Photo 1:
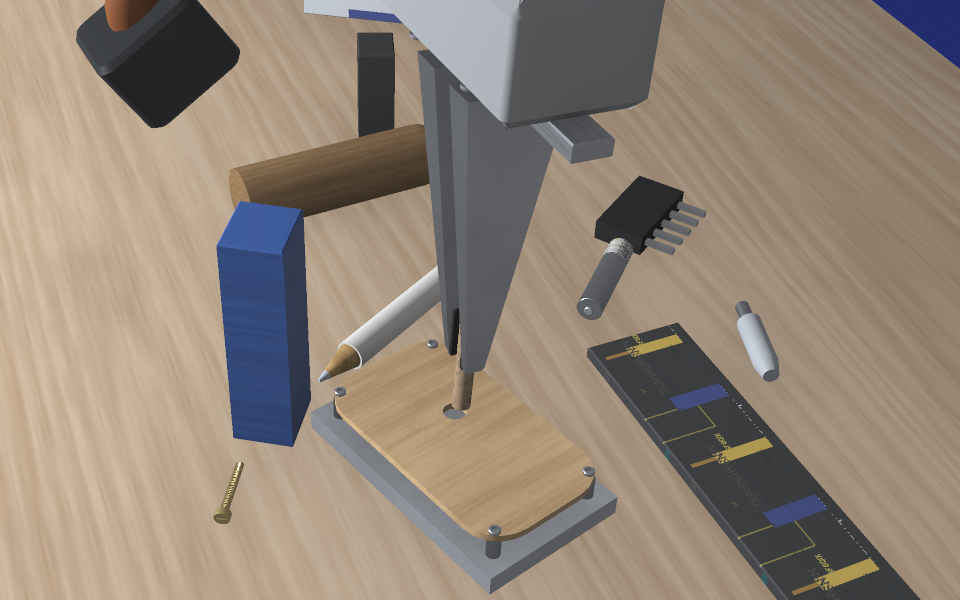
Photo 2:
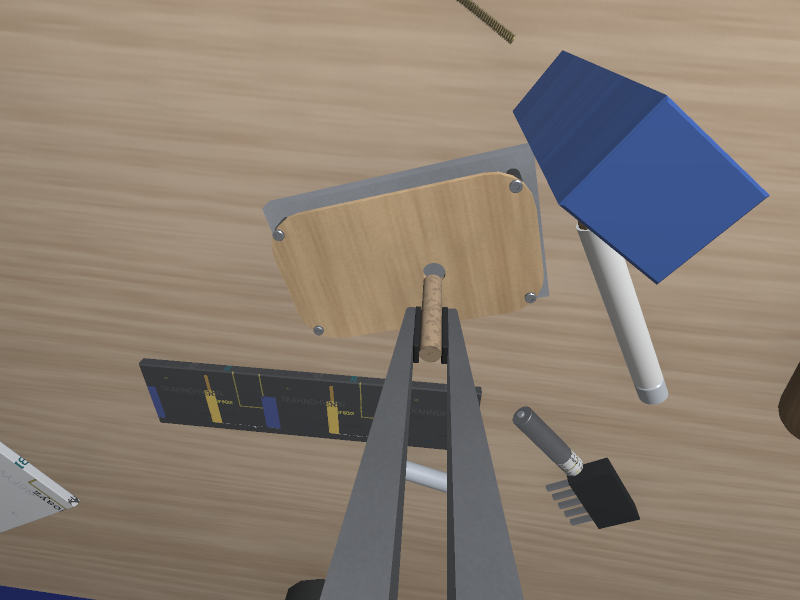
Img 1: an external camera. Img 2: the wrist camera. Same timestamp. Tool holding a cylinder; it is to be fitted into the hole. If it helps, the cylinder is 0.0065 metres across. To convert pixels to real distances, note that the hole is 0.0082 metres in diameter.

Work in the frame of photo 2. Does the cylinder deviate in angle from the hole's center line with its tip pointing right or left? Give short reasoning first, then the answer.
Tip at (432, 282)
30 mm back along its center line: (430, 337)
If it were straight, that would be at (427, 331)
The difference has a component of 3.8 px right
At about 3.33 px/mm, that's 3.8 / 3.33 = 1.1 mm
Its rear end leans asin(1.1 / 30) = 2° that way, so its tip points left
Answer: Left
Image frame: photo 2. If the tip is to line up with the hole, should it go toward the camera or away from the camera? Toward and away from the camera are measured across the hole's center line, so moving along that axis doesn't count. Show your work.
Photo 2: tip at (432, 282), hole at (434, 273)
Photo 1: tip at (461, 404), hole at (454, 411)
Let g be the gap along the axis, d the offset away from photo 2's camera, and s the offset to the right in photo 2
s ≈ -0.2 mm
In photo 2 it looks 3.2 mm out along the axis: 0.48 g + 0.88 d = 3.2
In photo 1 it looks 2.4 mm out along the axis: 0.73 g + 0.28 d + 0.63 s = 2.4
Solving: g = 2.6 mm, d = 2.2 mm
Answer: Toward
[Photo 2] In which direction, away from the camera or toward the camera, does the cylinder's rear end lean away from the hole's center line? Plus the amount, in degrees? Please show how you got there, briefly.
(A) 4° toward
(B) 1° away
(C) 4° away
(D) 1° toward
If it were straight, the cylinder would be seen about 30° from end-on
It's seen about 34° from end-on
Its rear end leans 34 - 30 = 4° away from the camera, so its tip points toward the camera
Answer: C
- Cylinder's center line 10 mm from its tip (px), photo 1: (463, 382)
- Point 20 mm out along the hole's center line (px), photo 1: (456, 368)
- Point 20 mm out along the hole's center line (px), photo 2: (431, 303)
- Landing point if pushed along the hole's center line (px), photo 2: (432, 278)
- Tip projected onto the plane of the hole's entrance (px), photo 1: (460, 409)
